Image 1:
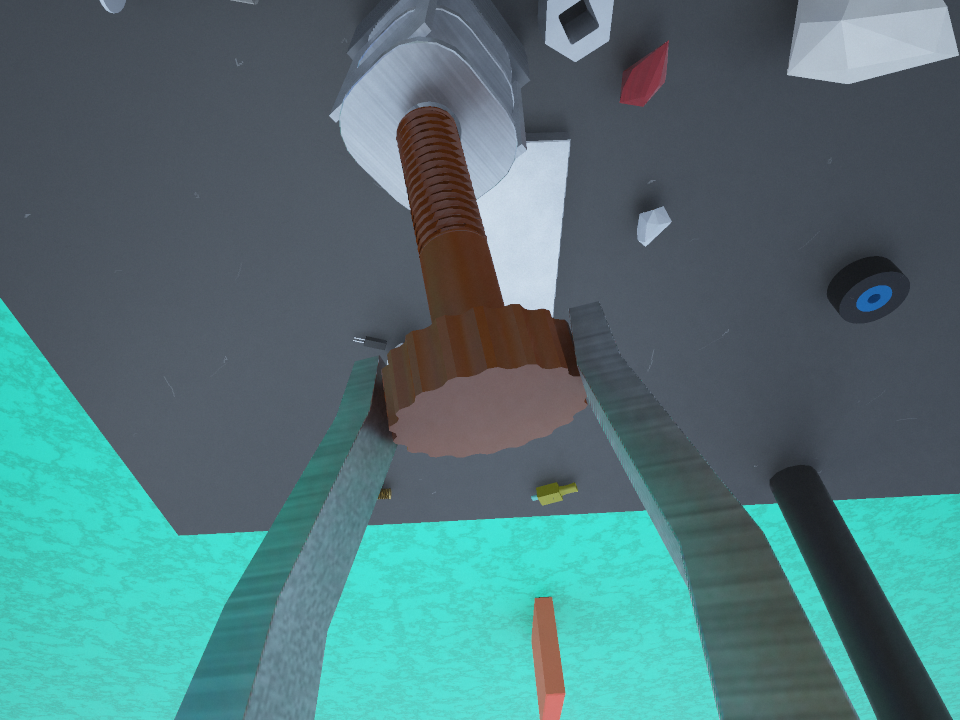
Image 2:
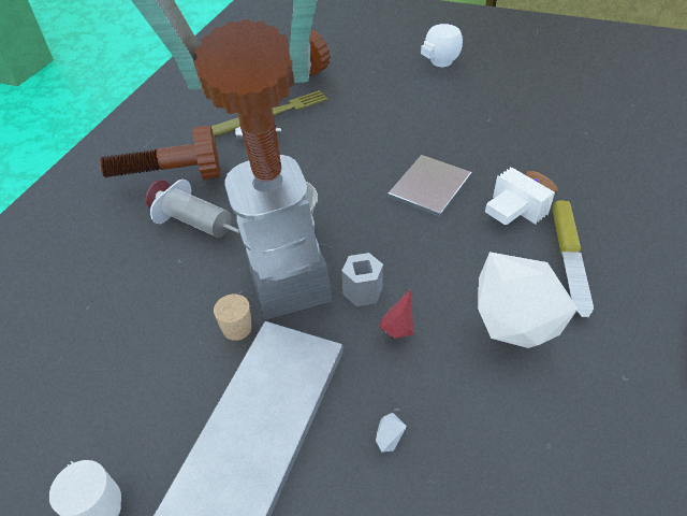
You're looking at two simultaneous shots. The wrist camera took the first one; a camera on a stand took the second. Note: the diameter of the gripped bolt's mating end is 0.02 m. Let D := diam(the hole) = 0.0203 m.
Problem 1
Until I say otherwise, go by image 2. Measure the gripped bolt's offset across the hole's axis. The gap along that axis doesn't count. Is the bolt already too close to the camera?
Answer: No
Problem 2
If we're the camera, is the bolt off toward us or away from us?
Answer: away from us
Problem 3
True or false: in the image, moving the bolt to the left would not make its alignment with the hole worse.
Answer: True
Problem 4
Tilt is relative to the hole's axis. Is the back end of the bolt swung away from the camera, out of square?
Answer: No
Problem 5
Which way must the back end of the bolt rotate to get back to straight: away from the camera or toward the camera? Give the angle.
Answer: Away from the camera, 18°
